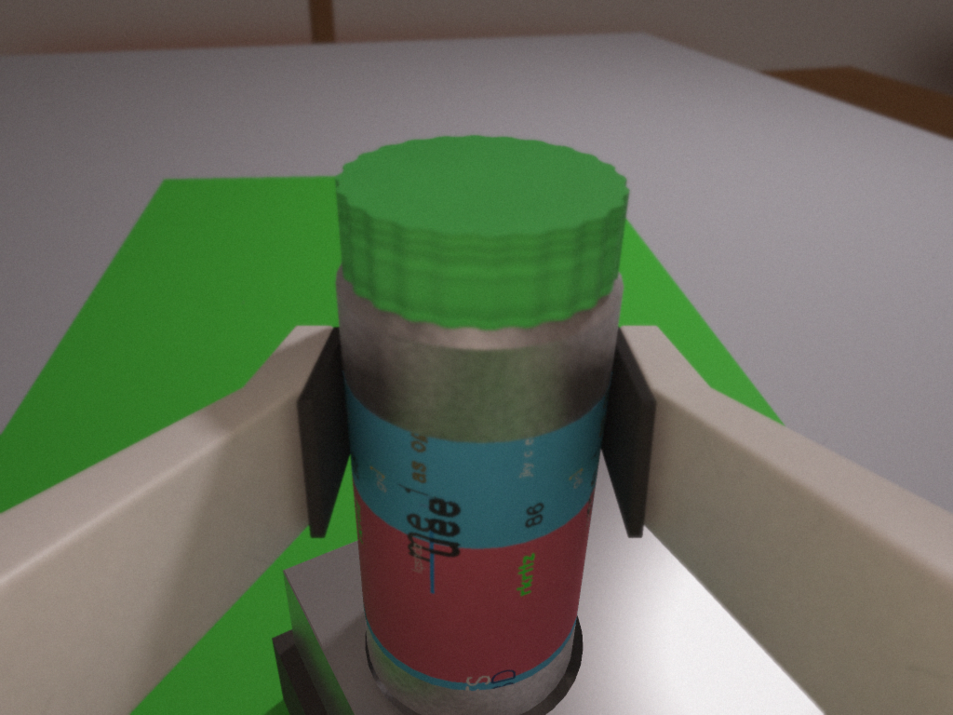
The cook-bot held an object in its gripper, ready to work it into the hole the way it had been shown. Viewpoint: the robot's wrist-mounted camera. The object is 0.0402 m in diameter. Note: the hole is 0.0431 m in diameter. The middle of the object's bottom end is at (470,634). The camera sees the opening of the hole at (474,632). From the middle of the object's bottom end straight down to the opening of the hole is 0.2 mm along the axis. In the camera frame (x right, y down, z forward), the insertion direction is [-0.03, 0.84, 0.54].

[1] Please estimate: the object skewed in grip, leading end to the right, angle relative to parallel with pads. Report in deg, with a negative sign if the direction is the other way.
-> -1
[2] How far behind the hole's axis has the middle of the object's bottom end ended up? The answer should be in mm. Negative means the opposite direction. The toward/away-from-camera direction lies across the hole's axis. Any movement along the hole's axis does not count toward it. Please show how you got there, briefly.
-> Leading end at (470,634), hole at (474,632)
Gap along the axis ≈ 0.2 mm
Pushed straight in, it lands at (470,635)
Its miss has a component of 3.3 px toward the viewer
Scale that way ≈ 4.28 px/mm
Offset = 3.3 / 4.28 = 0.8 mm
So: -0.8
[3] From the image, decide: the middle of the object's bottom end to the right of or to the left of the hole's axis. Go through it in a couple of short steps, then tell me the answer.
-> Leading end at (470,634), hole at (474,632)
Gap along the axis ≈ 0.2 mm
Pushed straight in, it lands at (470,635)
Its miss has a component of 4.2 px to the left
Scale that way ≈ 5.05 px/mm
Offset = 4.2 / 5.05 = 0.8 mm
So: left
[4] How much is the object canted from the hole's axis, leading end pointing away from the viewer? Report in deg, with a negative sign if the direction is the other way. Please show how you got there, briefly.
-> Leading end at (470,634)
50 mm back along its center line: (475,435)
If it were straight, that would be at (476,436)
The difference has a component of 0.1 px away from the viewer
At about 3.88 px/mm, that's 0.1 / 3.88 = 0.0 mm
Its tail end leans asin(0.0 / 50) = 0° that way
So: 0
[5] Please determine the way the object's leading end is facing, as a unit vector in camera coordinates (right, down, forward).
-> [-0.02, 0.84, 0.54]
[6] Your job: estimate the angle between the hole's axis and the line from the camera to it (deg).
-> 37°
